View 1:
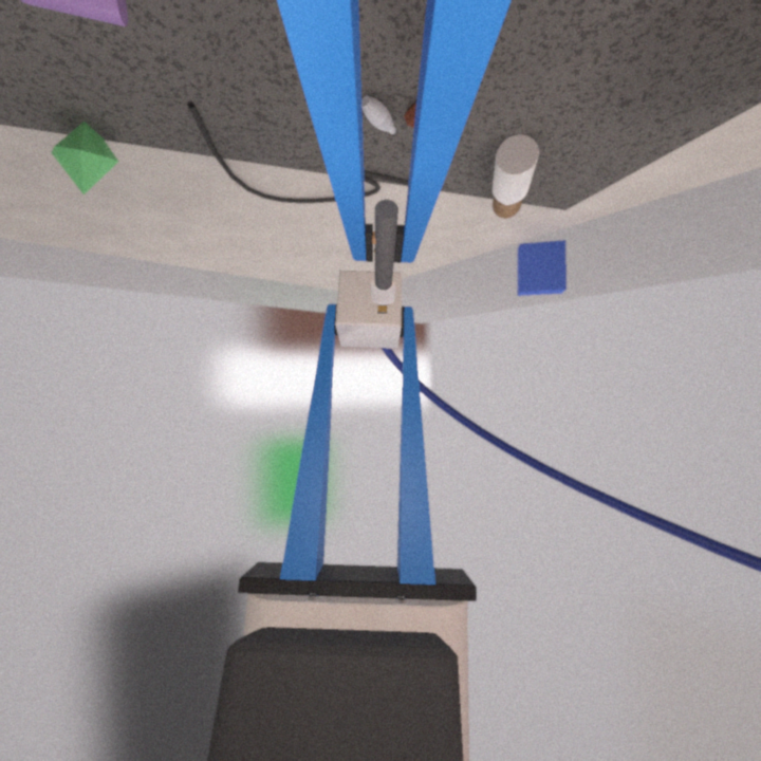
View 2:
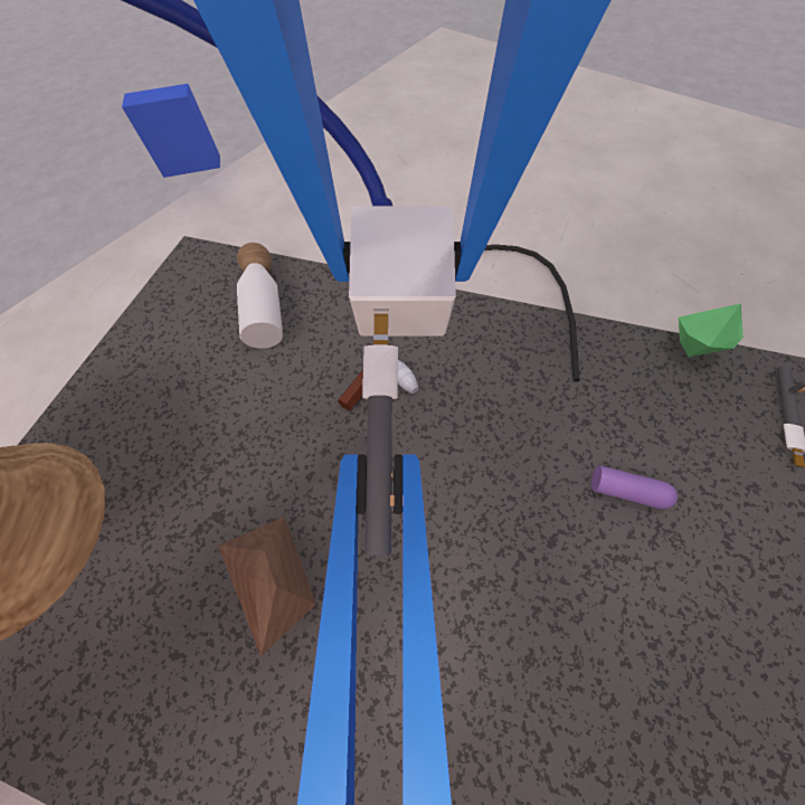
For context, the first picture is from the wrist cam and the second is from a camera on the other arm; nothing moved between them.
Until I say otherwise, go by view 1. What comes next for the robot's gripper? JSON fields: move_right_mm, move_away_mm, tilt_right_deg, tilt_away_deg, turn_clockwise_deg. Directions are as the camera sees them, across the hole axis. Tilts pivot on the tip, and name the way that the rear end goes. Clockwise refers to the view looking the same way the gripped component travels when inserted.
{"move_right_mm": 0.0, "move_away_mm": -0.1, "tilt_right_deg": 0, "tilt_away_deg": 0, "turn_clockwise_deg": 0}
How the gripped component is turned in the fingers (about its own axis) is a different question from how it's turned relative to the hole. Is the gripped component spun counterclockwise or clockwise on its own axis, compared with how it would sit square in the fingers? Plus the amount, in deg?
Unclear from this view: somewhere between 13 degrees clockwise and 17 degrees counterclockwise. I'd look again from closer, or from another side.
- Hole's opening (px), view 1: [382, 312]
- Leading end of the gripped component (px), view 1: [382, 310]
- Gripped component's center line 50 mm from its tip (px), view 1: [385, 240]
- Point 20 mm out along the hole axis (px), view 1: [383, 290]
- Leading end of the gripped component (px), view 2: [381, 314]
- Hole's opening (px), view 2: [381, 309]
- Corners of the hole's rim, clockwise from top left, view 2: [373, 308], [388, 308], [389, 311], [373, 311]
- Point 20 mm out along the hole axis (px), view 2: [380, 377]
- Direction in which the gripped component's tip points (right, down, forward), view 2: [0.00, -0.98, 0.22]
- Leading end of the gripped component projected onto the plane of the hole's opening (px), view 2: [381, 310]
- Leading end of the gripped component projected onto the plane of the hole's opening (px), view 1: [382, 311]
